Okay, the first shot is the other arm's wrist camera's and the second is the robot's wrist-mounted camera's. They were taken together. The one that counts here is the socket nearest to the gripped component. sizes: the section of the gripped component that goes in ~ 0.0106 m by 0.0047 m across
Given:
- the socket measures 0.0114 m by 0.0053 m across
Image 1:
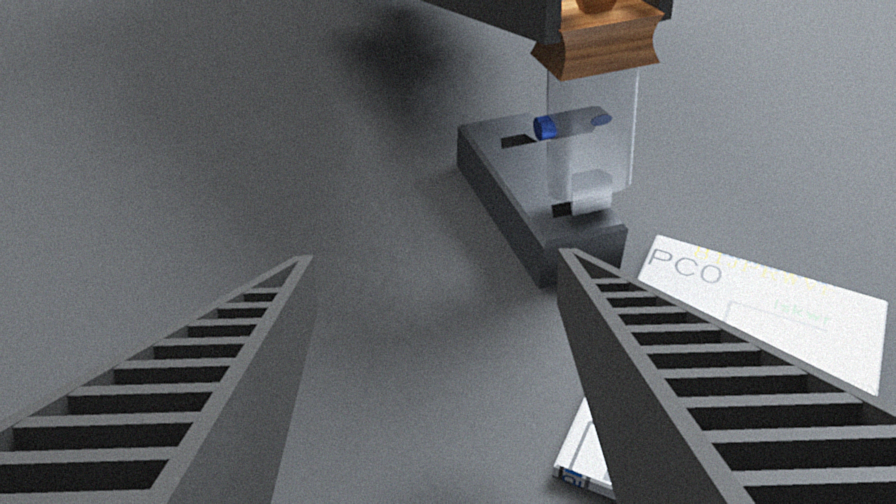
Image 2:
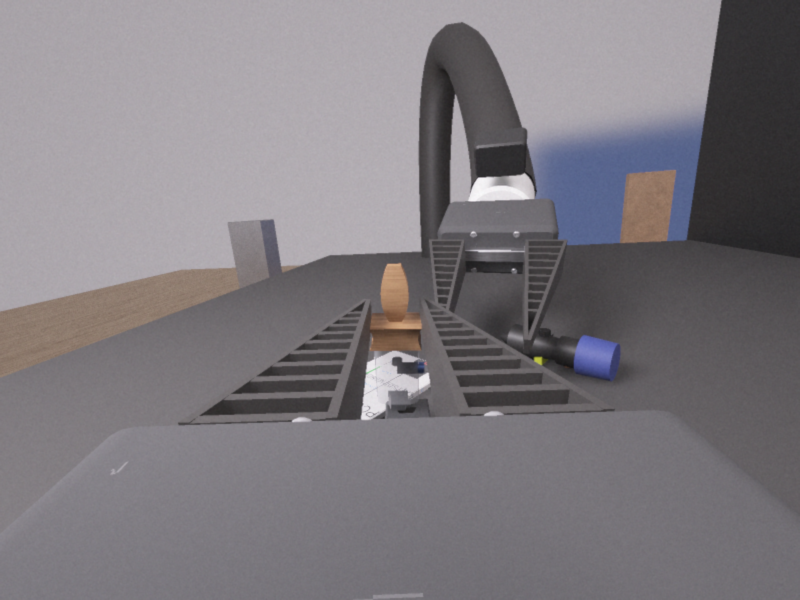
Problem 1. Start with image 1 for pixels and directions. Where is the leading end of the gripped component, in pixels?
[587, 207]
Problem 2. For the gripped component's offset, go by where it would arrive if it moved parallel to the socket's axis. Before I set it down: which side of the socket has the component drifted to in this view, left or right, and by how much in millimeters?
Right, 4.7 millimeters
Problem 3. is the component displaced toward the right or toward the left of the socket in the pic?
toward the right
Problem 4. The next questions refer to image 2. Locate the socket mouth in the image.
[406, 410]
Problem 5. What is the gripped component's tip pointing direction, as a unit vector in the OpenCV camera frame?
[0.02, 0.93, 0.37]
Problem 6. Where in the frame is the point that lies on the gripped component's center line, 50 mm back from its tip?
[395, 323]
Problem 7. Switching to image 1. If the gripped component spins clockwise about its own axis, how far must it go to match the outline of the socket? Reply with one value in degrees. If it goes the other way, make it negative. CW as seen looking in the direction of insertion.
-3
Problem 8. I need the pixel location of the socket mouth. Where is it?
[568, 208]
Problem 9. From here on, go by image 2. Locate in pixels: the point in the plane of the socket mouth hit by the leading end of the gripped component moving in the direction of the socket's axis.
[398, 408]
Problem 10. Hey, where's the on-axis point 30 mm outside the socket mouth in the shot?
[402, 358]
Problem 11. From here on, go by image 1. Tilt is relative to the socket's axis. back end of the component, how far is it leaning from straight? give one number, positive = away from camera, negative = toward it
+5°
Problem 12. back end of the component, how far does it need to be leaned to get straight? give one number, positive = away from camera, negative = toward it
-5°
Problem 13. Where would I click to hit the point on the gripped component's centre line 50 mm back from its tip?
[595, 16]
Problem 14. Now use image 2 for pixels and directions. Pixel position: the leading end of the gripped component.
[398, 407]
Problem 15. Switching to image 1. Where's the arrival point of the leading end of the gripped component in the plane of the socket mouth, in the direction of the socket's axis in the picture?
[587, 209]
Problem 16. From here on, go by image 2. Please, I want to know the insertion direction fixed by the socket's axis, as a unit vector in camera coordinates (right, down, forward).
[0.07, 0.96, 0.25]
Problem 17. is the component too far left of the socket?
yes
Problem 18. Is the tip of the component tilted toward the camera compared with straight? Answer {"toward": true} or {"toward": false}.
{"toward": false}
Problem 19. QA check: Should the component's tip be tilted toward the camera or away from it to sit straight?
The tip should be tilted 7° toward the camera.
